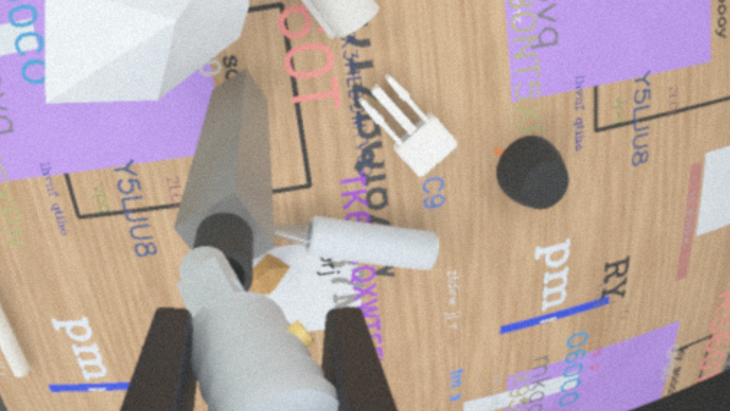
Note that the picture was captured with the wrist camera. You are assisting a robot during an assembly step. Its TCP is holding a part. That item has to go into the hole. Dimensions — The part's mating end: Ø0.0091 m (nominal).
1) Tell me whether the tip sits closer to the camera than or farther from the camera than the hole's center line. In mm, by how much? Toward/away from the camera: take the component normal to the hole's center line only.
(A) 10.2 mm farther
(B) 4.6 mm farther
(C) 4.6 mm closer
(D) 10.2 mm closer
C
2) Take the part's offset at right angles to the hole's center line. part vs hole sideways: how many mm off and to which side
3.5 mm, left
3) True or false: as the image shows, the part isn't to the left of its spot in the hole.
False
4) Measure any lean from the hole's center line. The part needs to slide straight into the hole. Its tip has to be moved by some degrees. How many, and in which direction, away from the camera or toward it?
6 degrees, toward the camera.
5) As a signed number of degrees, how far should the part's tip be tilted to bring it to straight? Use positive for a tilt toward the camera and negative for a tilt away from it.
+6°
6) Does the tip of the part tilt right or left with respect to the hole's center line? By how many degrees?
16° left
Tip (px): x=203, y=267
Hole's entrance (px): x=220, y=277
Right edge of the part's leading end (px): x=225, y=267
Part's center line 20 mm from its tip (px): x=229, y=322
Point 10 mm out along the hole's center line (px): x=217, y=305
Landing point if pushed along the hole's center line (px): x=205, y=255
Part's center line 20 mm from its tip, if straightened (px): x=193, y=331
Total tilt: 17°
